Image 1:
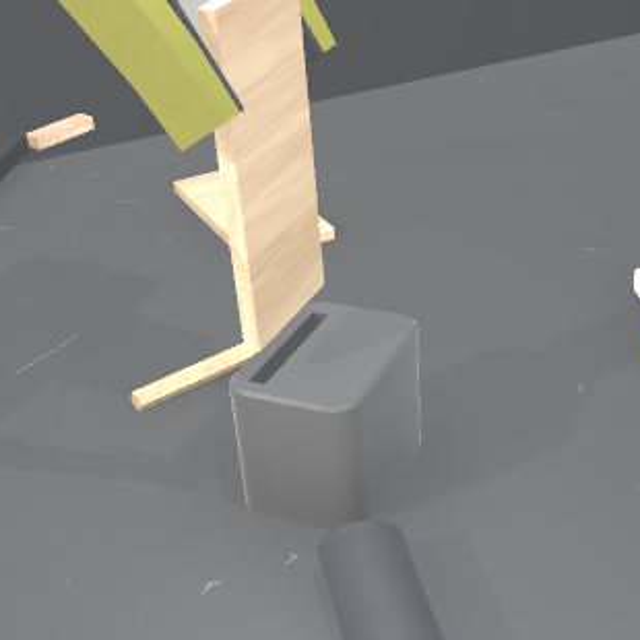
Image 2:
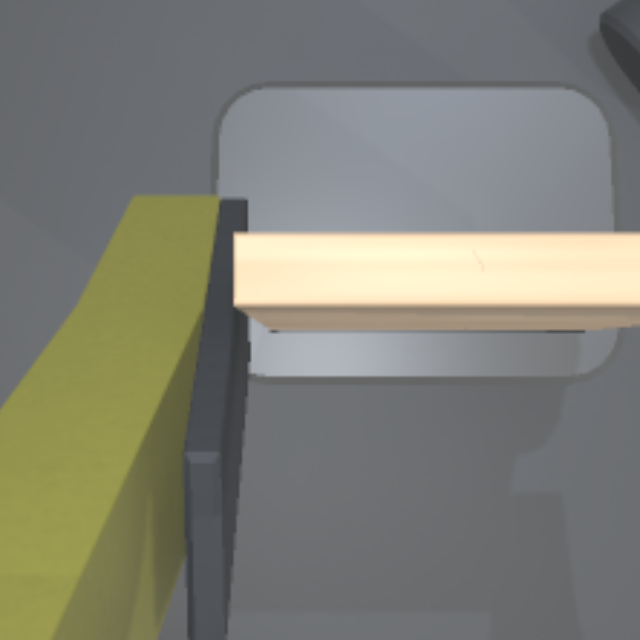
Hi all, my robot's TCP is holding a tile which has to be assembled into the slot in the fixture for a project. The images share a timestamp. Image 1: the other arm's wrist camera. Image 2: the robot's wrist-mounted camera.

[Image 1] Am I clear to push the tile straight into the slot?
Yes. It's lined up and straight, so guide it straight in.
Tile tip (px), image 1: (286, 316)
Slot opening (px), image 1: (290, 346)
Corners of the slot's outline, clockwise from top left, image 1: (313, 312), (328, 314), (264, 384), (248, 381)
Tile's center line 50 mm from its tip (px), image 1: (267, 148)
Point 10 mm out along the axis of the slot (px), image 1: (286, 316)
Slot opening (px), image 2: (427, 312)
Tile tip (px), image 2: (434, 310)
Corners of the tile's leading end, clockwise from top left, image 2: (270, 290), (596, 290), (598, 329), (270, 329)
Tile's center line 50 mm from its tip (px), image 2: (473, 293)
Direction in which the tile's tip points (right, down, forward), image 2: [0.00, 0.27, 0.96]
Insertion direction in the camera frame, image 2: [0.00, 0.27, 0.96]
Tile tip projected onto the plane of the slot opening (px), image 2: (428, 312)
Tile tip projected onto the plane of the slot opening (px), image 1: (289, 346)
